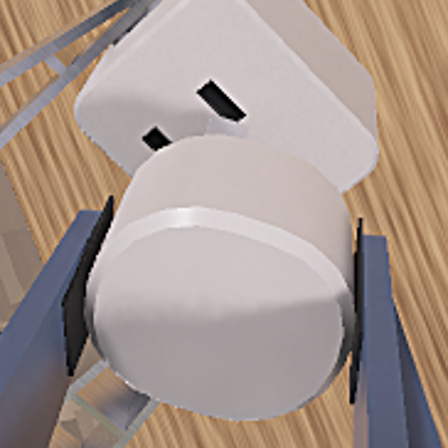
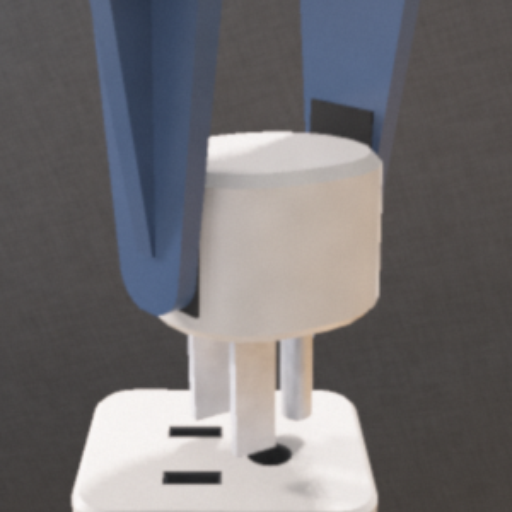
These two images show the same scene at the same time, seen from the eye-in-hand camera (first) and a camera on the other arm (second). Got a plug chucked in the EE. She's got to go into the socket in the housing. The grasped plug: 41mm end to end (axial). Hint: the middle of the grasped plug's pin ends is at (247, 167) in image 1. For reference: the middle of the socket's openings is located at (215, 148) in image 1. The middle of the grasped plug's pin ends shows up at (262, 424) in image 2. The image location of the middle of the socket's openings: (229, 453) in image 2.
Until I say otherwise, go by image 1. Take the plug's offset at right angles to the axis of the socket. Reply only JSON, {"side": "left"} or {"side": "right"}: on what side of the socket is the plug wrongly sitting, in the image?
{"side": "right"}

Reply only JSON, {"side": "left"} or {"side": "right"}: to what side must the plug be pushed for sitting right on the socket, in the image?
{"side": "left"}

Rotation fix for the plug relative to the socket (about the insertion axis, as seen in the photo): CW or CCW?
CW

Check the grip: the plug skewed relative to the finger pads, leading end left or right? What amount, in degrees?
left, 1°

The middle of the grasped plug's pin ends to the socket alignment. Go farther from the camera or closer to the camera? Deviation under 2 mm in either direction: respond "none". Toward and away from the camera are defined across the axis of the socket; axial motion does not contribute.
none

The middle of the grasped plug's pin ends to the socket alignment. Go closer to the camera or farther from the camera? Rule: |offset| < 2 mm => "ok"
ok

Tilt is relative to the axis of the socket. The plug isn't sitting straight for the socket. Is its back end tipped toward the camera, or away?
Toward

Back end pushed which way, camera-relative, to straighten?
Away from the camera.

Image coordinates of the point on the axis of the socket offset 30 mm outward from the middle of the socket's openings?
(184, 256)

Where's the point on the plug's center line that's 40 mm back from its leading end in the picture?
(218, 322)

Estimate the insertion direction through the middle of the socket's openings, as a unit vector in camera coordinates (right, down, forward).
[0.08, -0.43, 0.90]

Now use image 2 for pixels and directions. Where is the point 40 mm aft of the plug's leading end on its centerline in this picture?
(260, 158)

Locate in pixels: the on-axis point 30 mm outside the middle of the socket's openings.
(229, 259)

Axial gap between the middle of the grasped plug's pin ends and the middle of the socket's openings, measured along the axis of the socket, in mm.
3.0 mm

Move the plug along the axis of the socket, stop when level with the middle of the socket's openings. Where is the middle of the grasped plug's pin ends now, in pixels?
(262, 442)

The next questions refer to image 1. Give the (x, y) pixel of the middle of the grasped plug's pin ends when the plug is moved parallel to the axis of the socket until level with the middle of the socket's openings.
(249, 157)

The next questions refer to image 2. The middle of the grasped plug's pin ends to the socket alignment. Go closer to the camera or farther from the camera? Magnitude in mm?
closer, 3.2 mm
